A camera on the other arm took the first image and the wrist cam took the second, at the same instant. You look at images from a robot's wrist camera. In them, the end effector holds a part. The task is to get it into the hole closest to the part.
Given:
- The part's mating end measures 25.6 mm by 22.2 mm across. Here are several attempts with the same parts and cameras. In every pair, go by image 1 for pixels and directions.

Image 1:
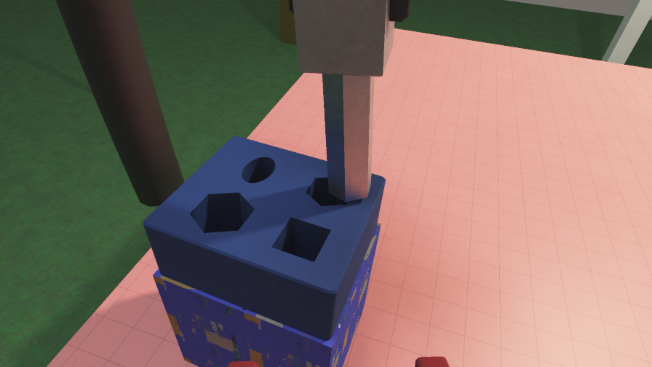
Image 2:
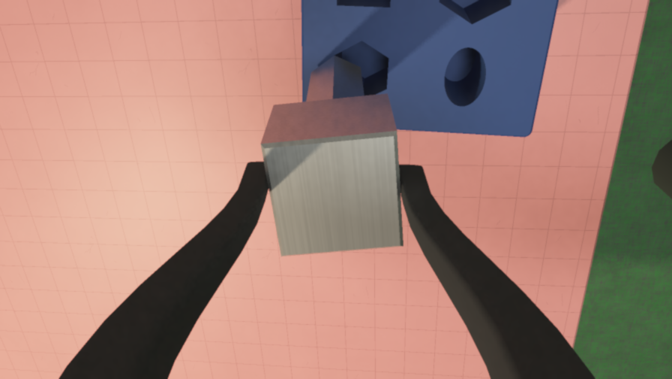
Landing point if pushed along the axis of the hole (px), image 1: (349, 190)

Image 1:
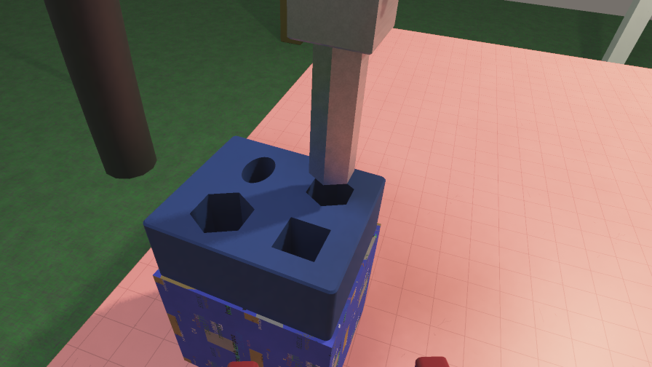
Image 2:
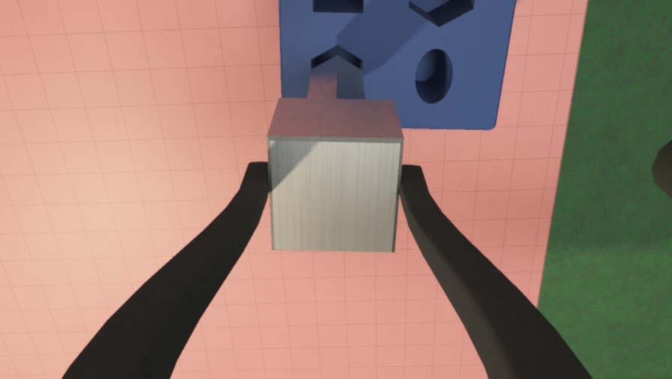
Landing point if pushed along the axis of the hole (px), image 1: (330, 190)

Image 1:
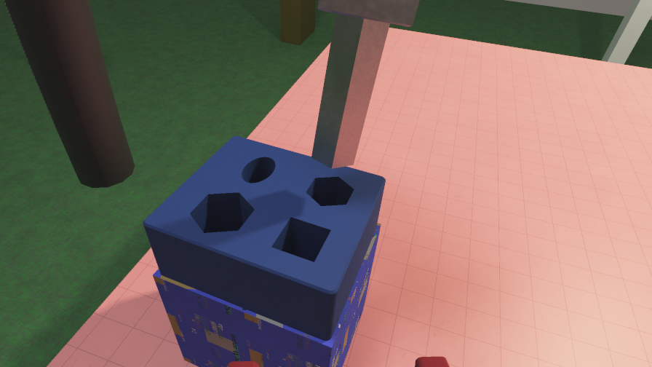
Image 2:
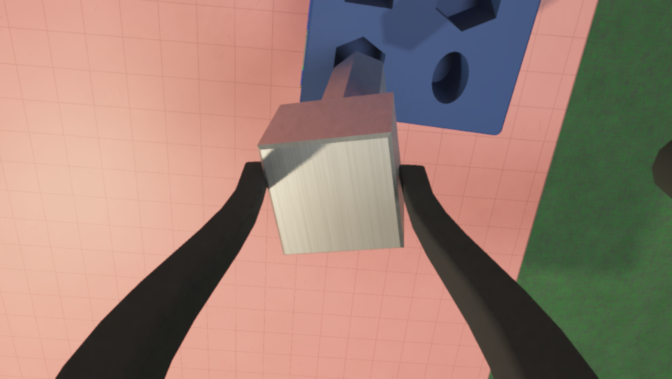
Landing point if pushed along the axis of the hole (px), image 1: (330, 191)

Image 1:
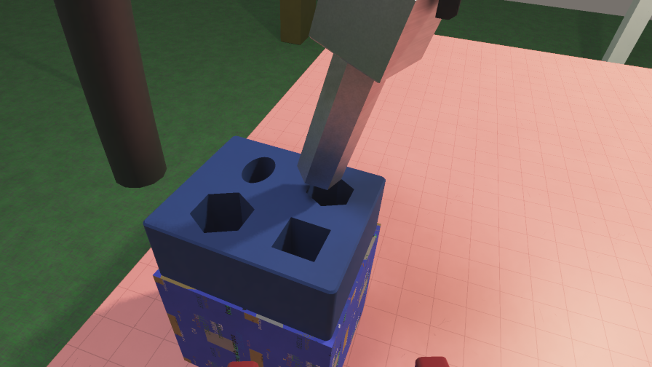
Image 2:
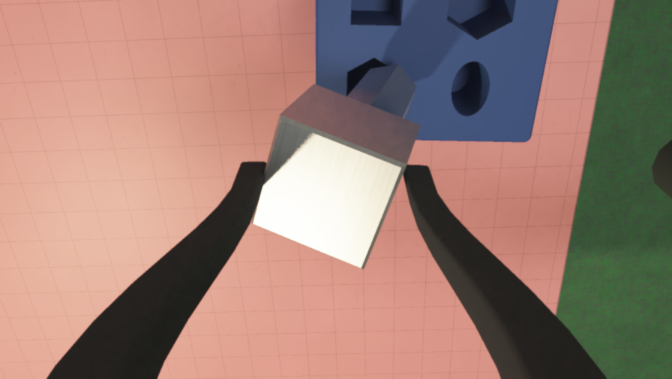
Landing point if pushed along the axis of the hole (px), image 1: (318, 190)

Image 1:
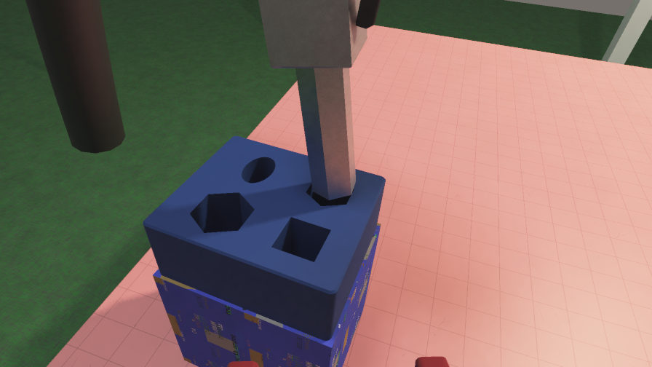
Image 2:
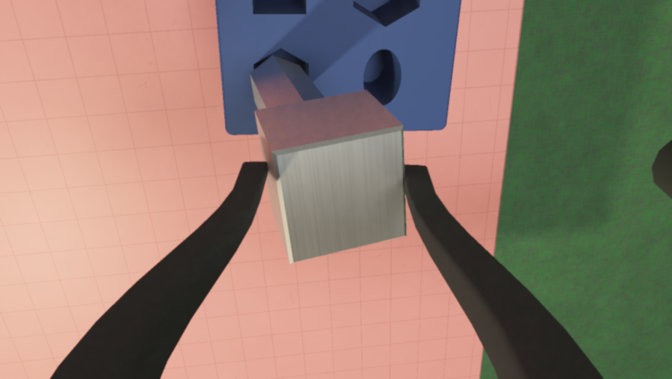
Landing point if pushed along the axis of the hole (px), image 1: (334, 191)
